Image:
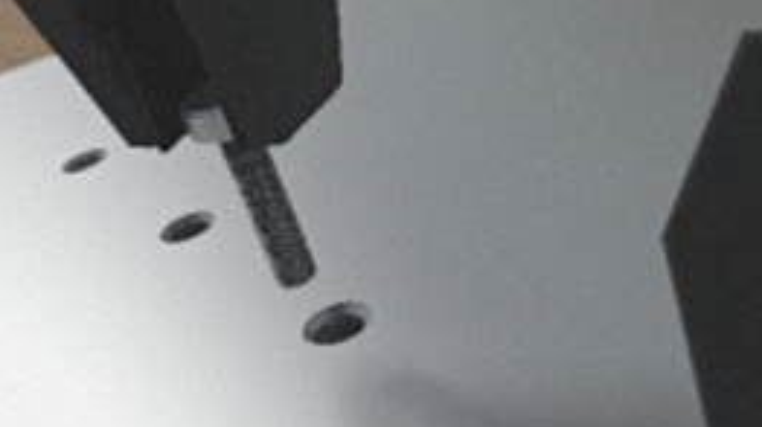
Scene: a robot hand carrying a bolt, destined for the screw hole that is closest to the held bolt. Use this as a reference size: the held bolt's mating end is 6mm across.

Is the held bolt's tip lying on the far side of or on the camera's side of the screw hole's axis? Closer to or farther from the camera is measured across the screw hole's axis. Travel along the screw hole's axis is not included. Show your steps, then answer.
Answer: Tip at (297,277), screw hole at (337,323)
Gap along the axis ≈ 10.6 mm
Pushed straight in, it lands at (322,342)
Its miss has a component of 12.8 px towards the camera
Scale that way ≈ 3.98 px/mm
Offset = 12.8 / 3.98 = 3.2 mm
So: camera's side

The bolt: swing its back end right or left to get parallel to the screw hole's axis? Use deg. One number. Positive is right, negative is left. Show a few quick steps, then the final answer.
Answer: Tip at (297,277)
10 mm back along its center line: (271,214)
If it were straight, that would be at (273,213)
The difference has a component of 1.9 px left
At about 7.81 px/mm, that's 1.9 / 7.81 = 0.2 mm
Its back end leans asin(0.2 / 10) = 1° that way, so its tip points right
So: 1

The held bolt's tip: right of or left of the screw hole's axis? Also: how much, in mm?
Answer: left, 2.7 mm

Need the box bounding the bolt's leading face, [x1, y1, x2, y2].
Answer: [277, 264, 318, 290]

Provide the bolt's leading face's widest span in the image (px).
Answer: 44 px

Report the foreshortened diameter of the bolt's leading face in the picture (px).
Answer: 22 px

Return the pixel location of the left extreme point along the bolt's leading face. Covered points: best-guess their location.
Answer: (277,285)

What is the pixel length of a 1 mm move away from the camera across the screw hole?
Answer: 3.9
